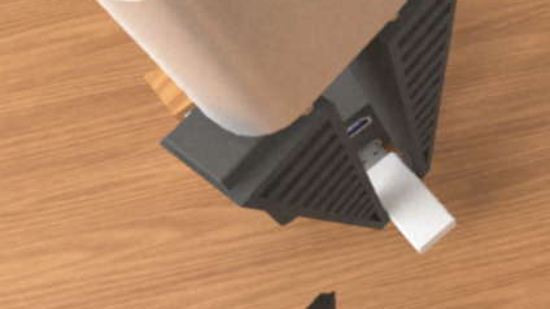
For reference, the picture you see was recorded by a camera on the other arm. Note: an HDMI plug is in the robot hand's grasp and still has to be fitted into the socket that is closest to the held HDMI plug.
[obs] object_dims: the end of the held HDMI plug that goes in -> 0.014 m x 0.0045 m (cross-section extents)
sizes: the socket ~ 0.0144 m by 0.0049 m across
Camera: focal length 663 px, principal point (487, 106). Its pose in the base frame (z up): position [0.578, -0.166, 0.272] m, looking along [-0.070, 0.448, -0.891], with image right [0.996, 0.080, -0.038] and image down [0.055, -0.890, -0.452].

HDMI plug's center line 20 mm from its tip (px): (394, 186)
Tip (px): (364, 152)

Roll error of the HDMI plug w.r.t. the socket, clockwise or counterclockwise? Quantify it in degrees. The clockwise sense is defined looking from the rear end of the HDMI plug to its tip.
0°
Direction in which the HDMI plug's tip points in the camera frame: [-0.66, -0.66, 0.36]

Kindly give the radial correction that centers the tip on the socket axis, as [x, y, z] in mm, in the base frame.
[0.0, 0.0, 0.0]
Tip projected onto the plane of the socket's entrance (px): (364, 152)

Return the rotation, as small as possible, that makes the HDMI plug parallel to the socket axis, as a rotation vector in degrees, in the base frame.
[0, 0, 0]
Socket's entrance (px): (364, 152)

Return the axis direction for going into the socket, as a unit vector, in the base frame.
[-0.73, 0.69, 0.00]
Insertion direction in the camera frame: [-0.67, -0.65, 0.36]
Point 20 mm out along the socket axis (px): (393, 185)

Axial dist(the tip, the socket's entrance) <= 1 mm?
Yes

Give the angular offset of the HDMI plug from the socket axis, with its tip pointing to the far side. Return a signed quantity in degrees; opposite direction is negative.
0
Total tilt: 0°
